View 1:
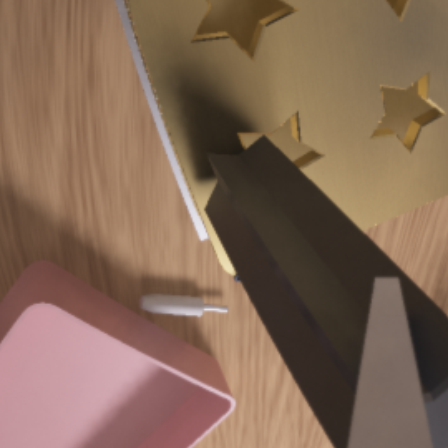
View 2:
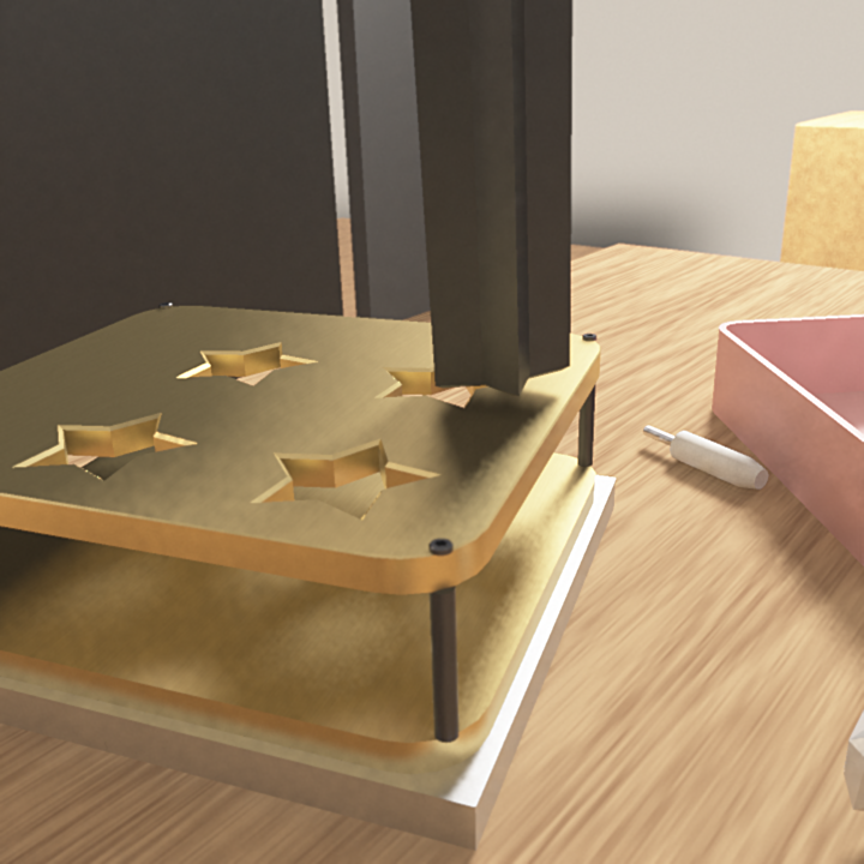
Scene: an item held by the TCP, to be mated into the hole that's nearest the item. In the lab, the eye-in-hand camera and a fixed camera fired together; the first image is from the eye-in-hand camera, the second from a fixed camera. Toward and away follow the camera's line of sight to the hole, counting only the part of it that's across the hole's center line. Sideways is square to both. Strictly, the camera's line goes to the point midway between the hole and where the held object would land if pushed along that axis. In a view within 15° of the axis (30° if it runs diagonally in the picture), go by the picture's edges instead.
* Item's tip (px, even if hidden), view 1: (243, 178)
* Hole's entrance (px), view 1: (277, 158)
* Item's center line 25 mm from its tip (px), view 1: (262, 204)
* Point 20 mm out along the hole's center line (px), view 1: (295, 180)
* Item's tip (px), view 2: (497, 372)
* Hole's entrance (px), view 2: (441, 381)
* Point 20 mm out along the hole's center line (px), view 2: (439, 309)
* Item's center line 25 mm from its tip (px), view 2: (494, 281)
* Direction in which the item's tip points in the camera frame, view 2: [0.06, 0.89, 0.45]
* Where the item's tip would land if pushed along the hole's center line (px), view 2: (497, 385)
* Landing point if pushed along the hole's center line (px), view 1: (240, 174)
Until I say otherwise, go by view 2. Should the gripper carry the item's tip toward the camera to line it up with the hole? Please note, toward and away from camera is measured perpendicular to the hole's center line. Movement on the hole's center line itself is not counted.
No
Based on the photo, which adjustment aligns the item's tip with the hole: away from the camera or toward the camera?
Away
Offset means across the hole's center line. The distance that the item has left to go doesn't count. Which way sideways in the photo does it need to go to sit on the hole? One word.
left
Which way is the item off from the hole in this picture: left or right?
right
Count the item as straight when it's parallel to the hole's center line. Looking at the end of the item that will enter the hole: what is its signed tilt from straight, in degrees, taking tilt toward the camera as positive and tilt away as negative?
-4°
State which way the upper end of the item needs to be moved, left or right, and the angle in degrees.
Right, 2 degrees
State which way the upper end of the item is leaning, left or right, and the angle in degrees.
Left, 2 degrees
